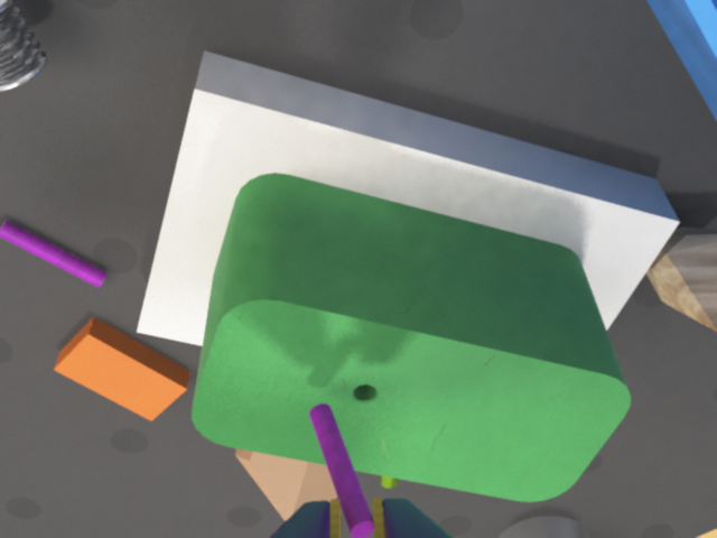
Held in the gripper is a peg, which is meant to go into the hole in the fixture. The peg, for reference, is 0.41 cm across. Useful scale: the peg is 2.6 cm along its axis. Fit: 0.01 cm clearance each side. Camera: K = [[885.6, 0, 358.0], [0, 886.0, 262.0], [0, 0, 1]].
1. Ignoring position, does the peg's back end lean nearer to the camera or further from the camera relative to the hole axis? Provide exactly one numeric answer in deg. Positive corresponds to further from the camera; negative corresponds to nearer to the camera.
-0.4
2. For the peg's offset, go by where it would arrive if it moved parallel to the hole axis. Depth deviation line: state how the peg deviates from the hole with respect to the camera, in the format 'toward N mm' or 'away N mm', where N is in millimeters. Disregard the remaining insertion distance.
toward 2 mm
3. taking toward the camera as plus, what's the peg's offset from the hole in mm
+2 mm
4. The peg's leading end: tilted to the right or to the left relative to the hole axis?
Left
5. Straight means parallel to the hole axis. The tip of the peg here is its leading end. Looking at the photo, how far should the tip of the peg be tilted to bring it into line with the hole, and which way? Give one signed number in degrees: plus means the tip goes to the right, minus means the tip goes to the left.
15.2°
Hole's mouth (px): (364, 394)
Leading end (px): (320, 411)
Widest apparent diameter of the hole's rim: 23 px
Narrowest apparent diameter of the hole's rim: 16 px
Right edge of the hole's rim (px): (376, 393)
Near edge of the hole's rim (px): (364, 385)
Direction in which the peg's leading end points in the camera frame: [-0.29, -0.58, 0.76]
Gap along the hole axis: 6 mm
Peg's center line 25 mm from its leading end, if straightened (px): (319, 530)
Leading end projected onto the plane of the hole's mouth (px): (320, 387)
